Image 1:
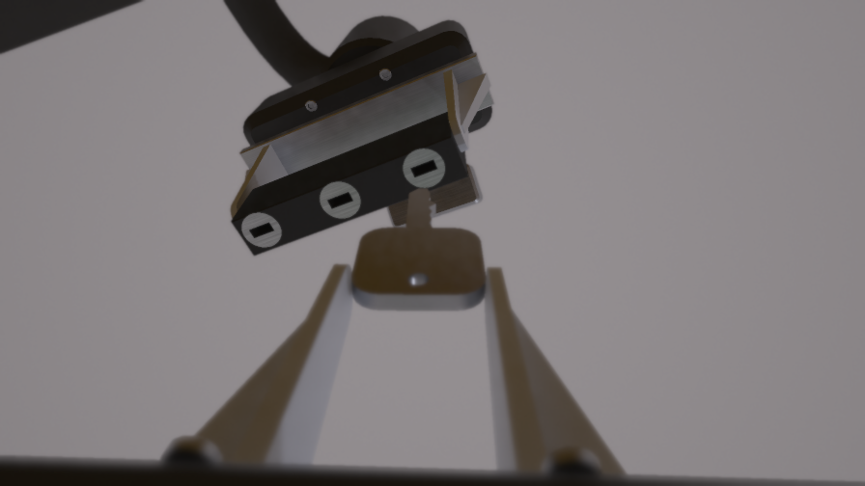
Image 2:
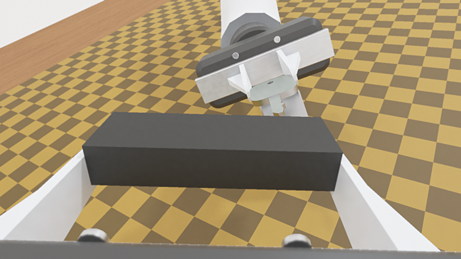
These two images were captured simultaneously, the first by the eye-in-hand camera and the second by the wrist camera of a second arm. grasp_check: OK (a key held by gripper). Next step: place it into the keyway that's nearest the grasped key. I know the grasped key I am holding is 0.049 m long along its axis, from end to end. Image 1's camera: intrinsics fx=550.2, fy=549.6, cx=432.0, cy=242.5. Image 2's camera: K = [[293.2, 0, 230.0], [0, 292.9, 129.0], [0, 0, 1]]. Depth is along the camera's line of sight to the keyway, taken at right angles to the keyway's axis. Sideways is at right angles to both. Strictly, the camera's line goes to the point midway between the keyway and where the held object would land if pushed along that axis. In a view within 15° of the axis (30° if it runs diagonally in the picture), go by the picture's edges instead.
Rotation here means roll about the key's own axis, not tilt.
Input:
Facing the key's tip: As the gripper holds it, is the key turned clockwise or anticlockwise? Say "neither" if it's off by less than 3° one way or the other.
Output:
neither
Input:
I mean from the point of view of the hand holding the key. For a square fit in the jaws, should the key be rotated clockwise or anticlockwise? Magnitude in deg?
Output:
0°
